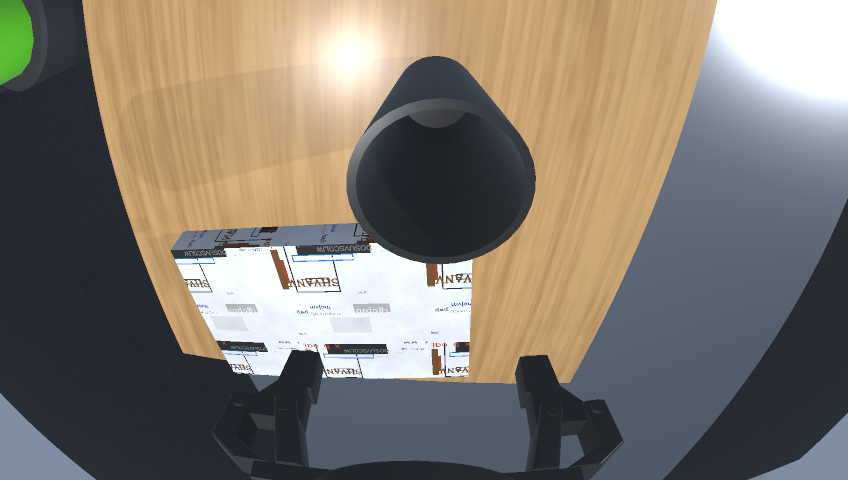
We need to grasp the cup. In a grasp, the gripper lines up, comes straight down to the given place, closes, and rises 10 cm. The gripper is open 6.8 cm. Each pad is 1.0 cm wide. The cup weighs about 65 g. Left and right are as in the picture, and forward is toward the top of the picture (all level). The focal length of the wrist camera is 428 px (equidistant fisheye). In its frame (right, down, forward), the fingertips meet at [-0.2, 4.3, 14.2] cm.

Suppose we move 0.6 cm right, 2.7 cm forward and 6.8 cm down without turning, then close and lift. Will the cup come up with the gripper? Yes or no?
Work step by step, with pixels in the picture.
Open fingertips: [356, 192] and [514, 195]
Their height above the table: 8.5 cm
Way in: clear.
The fingers overlap it by 2.9 cm from their tips.
Width at the pads: 5.7 cm
Once gripped, the pads press on it about 20° from head-on.
Weight: about 65 g
Center of mass: [438, 128], 1.8 cm horizontally from the middle of where it's gripped
The pads can hold that.
Answer: Yes

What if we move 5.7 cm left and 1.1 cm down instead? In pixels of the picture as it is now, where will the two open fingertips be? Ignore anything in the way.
[192, 328] and [356, 340]

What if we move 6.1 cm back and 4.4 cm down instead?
[356, 365] and [486, 367]
